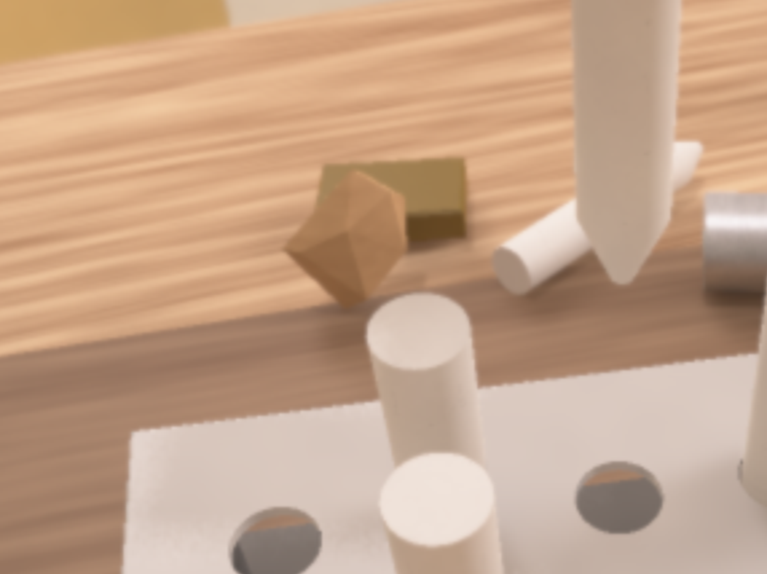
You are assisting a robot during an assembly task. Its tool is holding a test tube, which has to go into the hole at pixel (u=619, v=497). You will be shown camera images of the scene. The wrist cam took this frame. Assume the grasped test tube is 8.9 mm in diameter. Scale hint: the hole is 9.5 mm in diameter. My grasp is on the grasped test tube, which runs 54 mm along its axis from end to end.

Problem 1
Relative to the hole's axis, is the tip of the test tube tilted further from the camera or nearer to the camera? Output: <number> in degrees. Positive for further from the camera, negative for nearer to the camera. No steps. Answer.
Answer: -3
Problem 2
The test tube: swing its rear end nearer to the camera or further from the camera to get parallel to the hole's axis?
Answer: Nearer
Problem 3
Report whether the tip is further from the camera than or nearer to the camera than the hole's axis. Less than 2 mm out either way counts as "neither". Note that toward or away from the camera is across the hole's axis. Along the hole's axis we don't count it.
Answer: Further
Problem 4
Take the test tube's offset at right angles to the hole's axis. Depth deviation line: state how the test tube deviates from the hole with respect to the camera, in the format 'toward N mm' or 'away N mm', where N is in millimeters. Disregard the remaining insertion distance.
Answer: away 11 mm
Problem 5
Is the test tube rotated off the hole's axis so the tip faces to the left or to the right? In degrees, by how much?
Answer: 0°
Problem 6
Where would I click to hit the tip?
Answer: (622, 276)
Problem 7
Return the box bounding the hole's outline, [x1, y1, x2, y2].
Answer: [574, 461, 663, 534]
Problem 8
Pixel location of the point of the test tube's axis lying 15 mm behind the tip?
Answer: (624, 151)
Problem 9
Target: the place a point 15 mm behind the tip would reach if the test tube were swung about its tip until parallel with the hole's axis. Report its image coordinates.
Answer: (624, 156)
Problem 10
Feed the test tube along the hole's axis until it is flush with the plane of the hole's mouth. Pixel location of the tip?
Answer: (619, 418)
